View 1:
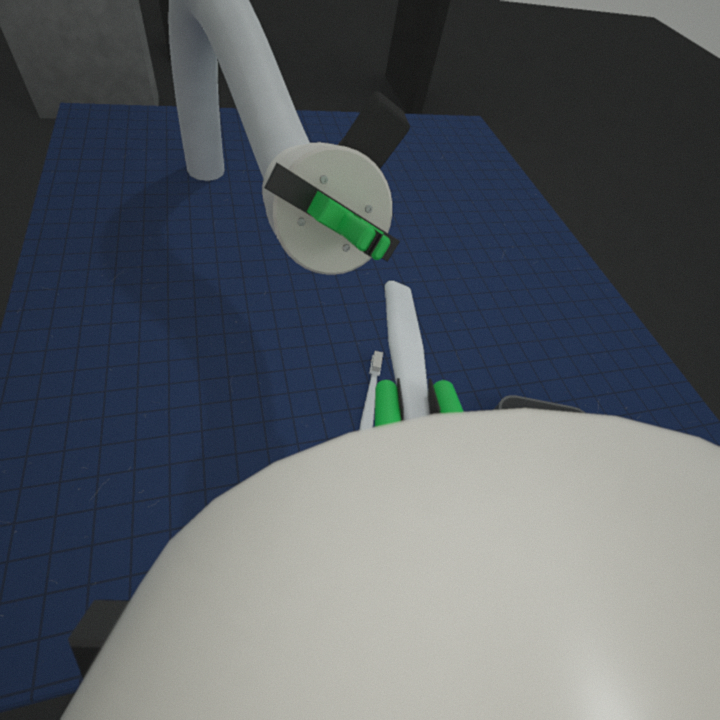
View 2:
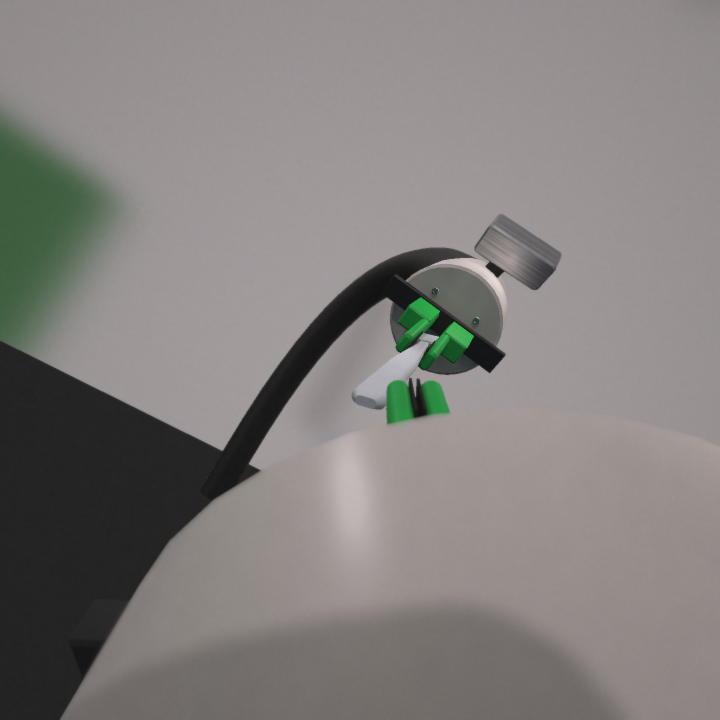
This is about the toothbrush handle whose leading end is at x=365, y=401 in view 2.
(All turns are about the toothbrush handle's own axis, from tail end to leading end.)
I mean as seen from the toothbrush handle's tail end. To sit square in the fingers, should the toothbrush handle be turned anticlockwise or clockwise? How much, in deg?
anticlockwise, 23.2°
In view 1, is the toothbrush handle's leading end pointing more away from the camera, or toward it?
away
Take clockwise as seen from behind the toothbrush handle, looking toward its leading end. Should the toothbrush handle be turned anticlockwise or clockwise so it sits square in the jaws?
anticlockwise
